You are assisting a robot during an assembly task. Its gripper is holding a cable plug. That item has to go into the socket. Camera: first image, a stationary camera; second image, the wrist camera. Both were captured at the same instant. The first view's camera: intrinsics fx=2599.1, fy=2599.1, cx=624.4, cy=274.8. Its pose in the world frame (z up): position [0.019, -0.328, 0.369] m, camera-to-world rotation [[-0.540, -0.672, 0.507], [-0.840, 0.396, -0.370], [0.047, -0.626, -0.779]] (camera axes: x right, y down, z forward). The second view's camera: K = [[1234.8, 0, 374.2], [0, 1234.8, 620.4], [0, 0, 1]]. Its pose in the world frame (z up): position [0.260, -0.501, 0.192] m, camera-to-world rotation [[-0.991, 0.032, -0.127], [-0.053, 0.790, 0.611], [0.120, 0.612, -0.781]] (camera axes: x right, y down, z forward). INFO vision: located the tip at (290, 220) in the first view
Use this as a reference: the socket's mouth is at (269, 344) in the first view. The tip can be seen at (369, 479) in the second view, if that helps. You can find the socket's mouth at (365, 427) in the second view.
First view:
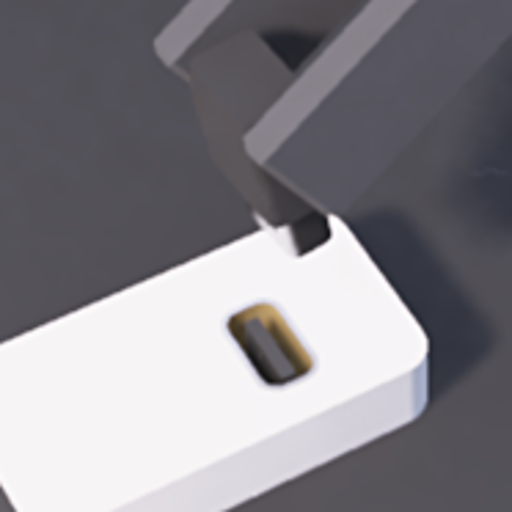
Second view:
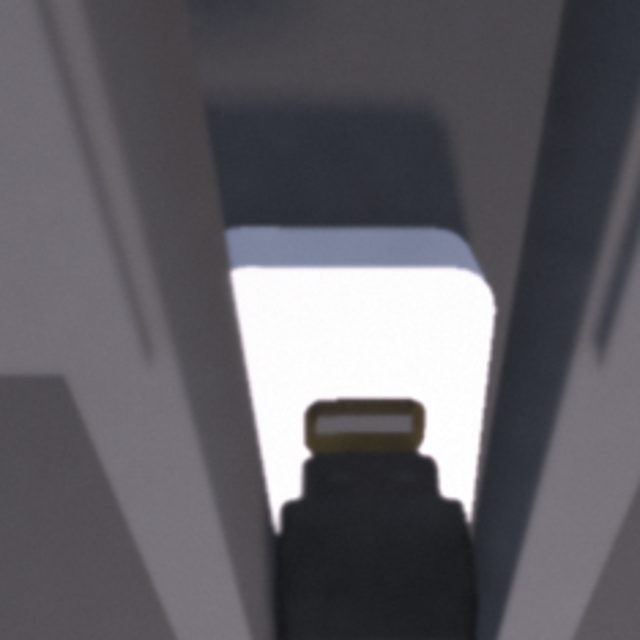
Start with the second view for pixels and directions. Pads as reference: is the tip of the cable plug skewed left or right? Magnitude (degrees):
Left, 2 degrees
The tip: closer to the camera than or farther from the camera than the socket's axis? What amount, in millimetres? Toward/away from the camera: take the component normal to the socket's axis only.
Closer, 6.6 mm
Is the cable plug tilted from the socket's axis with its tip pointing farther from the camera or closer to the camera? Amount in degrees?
Closer, 5 degrees
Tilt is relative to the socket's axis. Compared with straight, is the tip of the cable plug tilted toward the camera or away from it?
The tip is tilted 5° toward the camera.
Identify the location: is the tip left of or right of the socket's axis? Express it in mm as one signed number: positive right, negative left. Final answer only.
-0.9
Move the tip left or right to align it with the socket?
Right
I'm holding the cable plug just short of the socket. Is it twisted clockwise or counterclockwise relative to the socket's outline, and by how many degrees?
Counterclockwise, 3 degrees.
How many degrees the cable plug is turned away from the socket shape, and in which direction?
3° counterclockwise
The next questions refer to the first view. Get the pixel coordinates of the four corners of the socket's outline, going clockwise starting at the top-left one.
(219, 319), (269, 296), (320, 369), (269, 393)
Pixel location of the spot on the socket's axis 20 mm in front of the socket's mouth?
(261, 260)
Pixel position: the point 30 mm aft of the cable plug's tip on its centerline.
(248, 78)
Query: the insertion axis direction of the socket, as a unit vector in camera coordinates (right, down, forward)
[-0.05, 0.63, 0.78]
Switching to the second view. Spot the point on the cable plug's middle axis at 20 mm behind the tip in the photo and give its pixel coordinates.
(374, 605)
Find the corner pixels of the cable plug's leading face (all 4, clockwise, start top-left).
(298, 450), (441, 449), (437, 506), (300, 507)
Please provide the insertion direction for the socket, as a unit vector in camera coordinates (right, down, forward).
[-0.12, -0.61, 0.78]
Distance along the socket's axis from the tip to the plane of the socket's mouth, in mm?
22.8 mm
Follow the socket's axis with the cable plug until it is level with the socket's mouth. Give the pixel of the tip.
(347, 383)
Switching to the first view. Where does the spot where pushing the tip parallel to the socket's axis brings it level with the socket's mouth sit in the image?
(298, 316)
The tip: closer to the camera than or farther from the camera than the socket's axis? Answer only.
Farther
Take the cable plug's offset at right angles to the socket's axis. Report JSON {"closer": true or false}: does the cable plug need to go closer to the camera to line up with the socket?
{"closer": true}
